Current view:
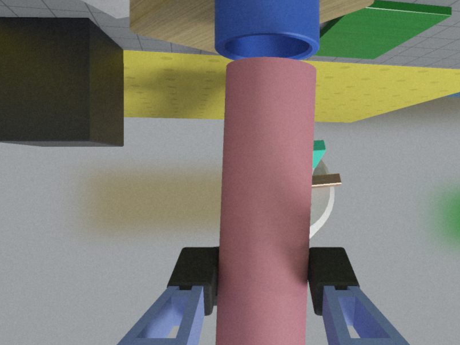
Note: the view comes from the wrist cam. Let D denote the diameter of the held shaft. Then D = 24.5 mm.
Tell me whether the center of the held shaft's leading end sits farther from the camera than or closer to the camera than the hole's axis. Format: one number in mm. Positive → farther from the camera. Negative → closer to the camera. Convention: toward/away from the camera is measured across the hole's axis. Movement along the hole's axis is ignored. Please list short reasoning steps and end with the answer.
Leading end at x=271, y=69, hole at x=266, y=50
Gap along the axis ≈ 7.6 mm
Pushed straight in, it lands at x=271, y=41
Its miss has a component of 8.8 px closer to the camera
Scale that way ≈ 1.1 px/mm
Offset = 8.8 / 1.1 = 8.0 mm
=> -8.0

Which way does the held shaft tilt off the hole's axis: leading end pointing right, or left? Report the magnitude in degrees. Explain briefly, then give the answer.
Leading end at x=271, y=69
50 mm back along its center line: x=263, y=253
If it were straight, that would be at x=271, y=253
The difference has a component of 7.3 px left
At about 3.66 px/mm, that's 7.3 / 3.66 = 2.0 mm
Its tail end leans asin(2.0 / 50) = 2° that way, so its leading end points right
=> 2° right

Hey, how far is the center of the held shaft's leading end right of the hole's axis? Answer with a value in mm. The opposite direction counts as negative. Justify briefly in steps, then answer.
Leading end at x=271, y=69, hole at x=266, y=50
Gap along the axis ≈ 7.6 mm
Pushed straight in, it lands at x=271, y=41
Its miss has a component of 4.2 px right
Scale that way ≈ 3.55 px/mm
Offset = 4.2 / 3.55 = 1.2 mm
=> 1.2

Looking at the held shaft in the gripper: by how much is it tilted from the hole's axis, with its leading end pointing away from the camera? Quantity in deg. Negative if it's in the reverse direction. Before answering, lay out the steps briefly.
If it were straight, the held shaft would be seen about 76° from end-on
It's seen about 76° from end-on
Its tail end leans 76 - 76 = 0°
=> 0

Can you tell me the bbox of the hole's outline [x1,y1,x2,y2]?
[224, 36, 309, 61]

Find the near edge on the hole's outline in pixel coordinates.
x=266, y=36

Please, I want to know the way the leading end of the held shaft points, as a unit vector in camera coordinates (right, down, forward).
[0.04, -1.00, -0.01]
